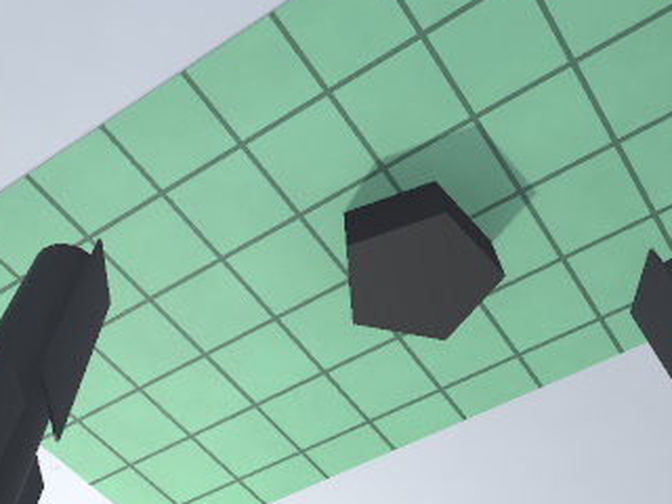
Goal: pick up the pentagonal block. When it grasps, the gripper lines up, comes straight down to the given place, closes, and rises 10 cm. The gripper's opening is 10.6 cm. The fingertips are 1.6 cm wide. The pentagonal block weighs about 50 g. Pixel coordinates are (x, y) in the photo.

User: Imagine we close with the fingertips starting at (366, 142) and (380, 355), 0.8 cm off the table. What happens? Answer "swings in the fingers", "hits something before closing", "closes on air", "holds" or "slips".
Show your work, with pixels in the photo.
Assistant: Way in: clear.
The fingers overlap it by 1.4 cm from their tips.
Width at the pads: 5.0 cm
Once gripped, the pads press on it about 20° from head-on.
Weight: about 50 g
Center of mass: (414, 263), 1.6 cm horizontally from the middle of where it's gripped
The pads can hold that.
Answer: holds
